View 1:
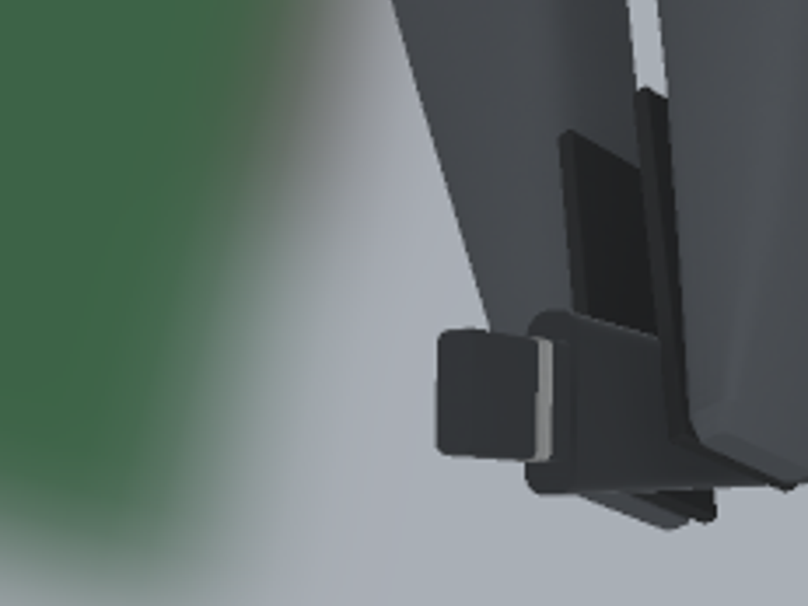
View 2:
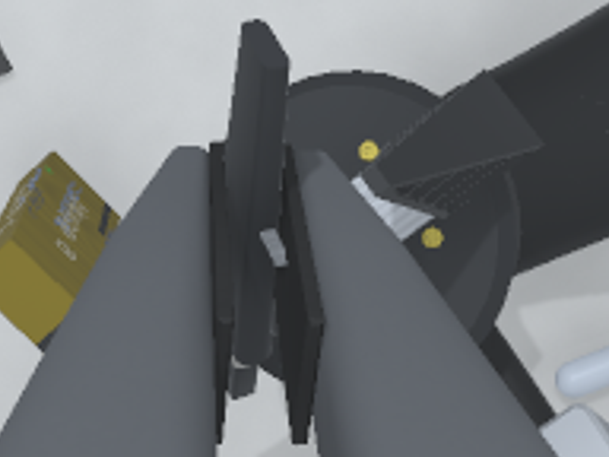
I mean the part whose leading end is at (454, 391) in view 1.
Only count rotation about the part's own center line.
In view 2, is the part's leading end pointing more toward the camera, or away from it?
Away

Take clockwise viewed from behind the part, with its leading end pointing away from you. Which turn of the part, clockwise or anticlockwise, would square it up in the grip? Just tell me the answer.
Clockwise
